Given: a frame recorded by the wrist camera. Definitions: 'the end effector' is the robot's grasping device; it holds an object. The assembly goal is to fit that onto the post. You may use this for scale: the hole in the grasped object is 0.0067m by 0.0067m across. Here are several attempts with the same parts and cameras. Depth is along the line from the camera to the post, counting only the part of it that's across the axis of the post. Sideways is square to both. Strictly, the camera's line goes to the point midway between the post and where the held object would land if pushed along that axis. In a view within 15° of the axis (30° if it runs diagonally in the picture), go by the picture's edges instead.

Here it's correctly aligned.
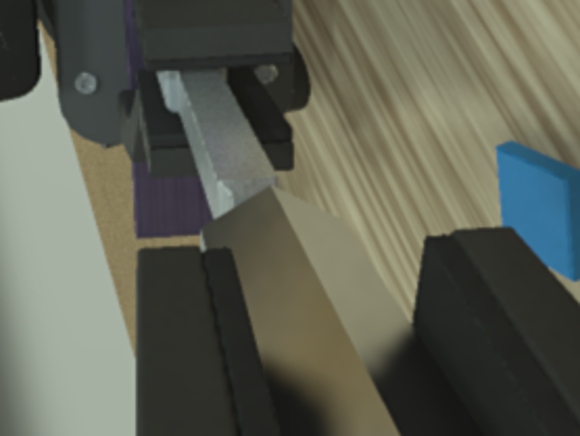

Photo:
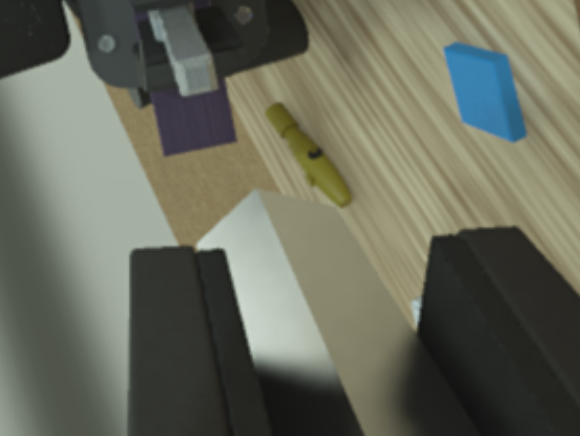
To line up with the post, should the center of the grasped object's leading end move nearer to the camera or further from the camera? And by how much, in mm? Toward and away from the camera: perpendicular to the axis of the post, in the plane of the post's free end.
2 mm further
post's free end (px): (197, 78)
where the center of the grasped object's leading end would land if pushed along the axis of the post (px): (194, 64)

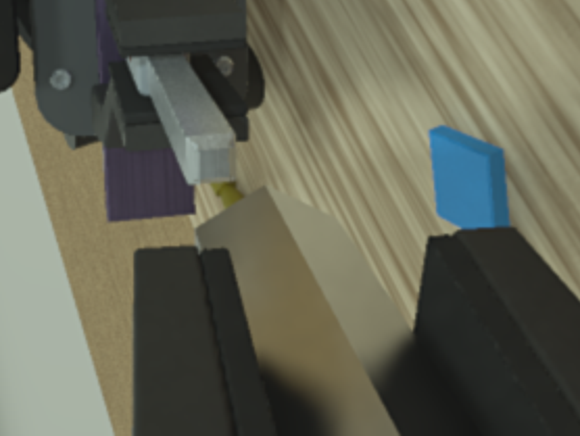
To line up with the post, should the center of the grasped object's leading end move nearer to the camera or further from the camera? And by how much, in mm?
2 mm further
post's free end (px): (214, 163)
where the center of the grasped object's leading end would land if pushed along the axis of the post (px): (207, 150)

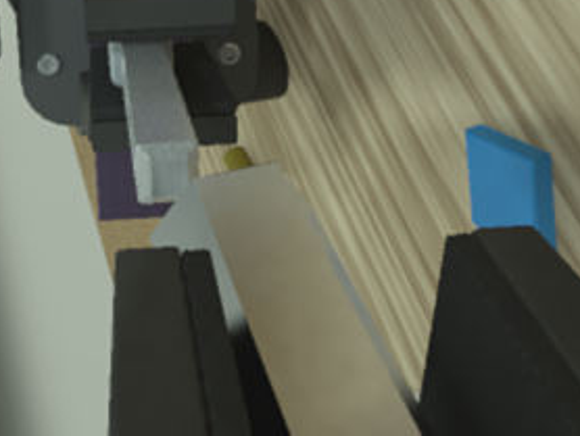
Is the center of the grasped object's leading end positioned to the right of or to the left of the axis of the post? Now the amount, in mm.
4 mm right
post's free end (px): (169, 178)
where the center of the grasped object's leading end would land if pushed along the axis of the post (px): (214, 174)

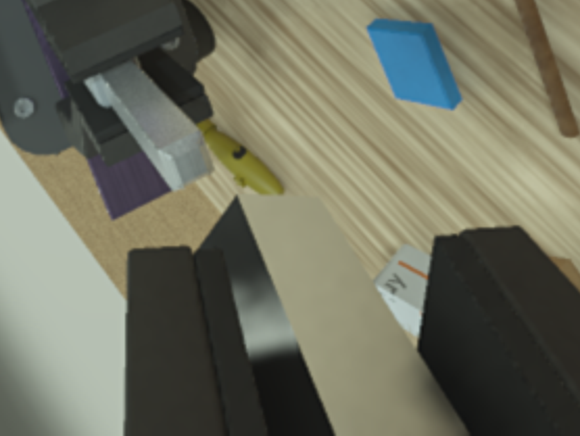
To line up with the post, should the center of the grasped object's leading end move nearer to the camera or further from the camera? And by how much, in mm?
4 mm further
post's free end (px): (190, 165)
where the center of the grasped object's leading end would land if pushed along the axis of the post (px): (171, 141)

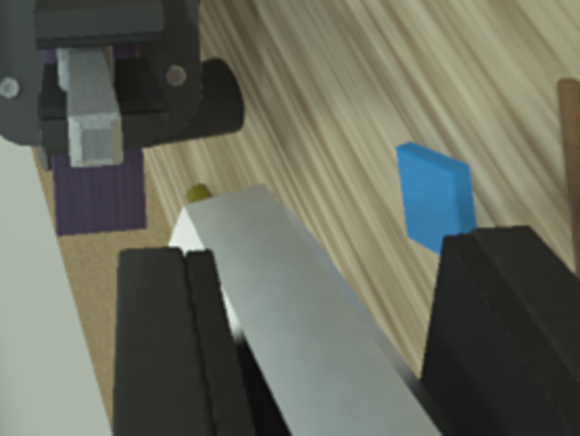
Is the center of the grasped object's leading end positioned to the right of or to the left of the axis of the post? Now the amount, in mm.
10 mm right
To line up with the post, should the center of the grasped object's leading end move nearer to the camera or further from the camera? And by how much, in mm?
5 mm nearer
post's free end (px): (96, 144)
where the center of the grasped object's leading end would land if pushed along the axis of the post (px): (189, 159)
